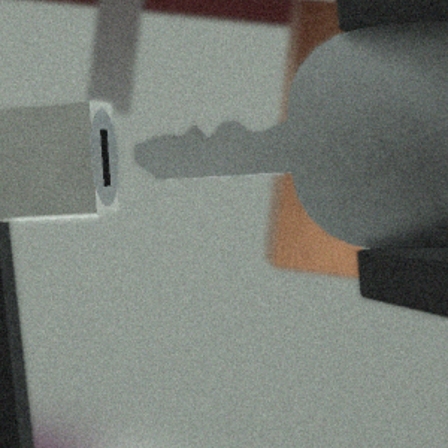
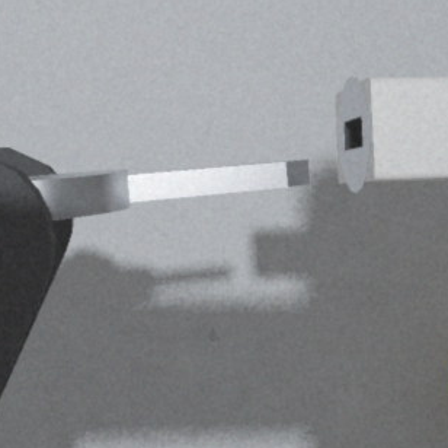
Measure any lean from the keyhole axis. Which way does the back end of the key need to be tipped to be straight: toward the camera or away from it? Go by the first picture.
The back end needs to be tipped away from the camera.
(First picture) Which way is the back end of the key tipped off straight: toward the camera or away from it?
The back end is tipped toward the camera.
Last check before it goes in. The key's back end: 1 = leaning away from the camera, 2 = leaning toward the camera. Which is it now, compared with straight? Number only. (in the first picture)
2
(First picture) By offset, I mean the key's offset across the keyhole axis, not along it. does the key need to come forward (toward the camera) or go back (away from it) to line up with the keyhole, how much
back, 4.0 mm
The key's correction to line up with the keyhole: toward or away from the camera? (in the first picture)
Away
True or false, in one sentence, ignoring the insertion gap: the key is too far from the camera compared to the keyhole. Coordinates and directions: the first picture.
False, it is not too far from the camera.
